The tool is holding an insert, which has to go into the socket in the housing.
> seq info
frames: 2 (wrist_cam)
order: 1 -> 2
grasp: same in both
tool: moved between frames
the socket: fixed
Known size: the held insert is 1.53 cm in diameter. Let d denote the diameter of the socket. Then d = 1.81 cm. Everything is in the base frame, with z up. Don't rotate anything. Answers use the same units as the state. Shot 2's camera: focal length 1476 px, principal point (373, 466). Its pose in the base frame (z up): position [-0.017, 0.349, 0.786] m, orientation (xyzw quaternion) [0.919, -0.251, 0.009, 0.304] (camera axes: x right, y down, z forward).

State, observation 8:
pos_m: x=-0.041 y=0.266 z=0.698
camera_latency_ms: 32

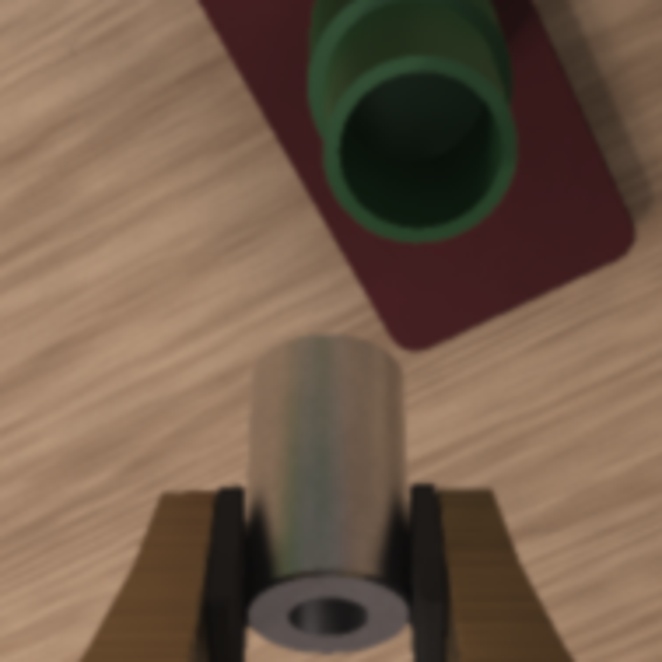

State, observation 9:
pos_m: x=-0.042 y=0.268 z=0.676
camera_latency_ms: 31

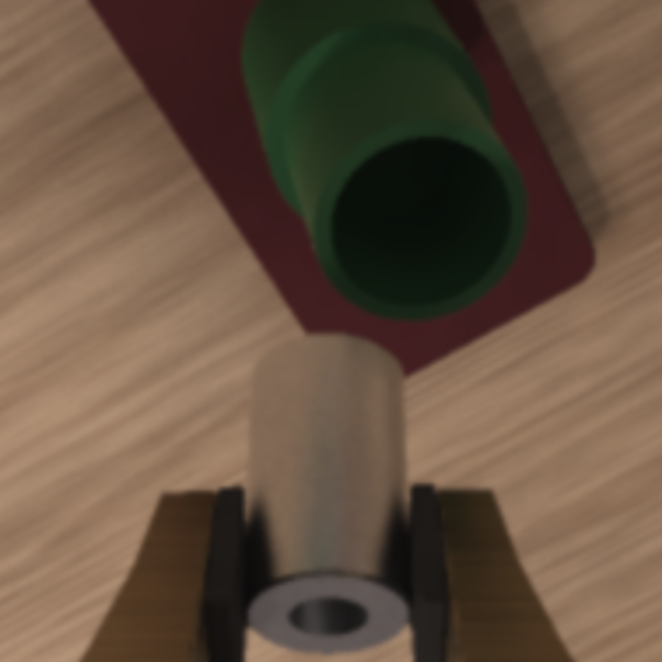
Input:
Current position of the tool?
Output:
x=-0.042 y=0.268 z=0.676
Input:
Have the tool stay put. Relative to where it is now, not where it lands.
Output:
x=0.000 y=0.000 z=0.000
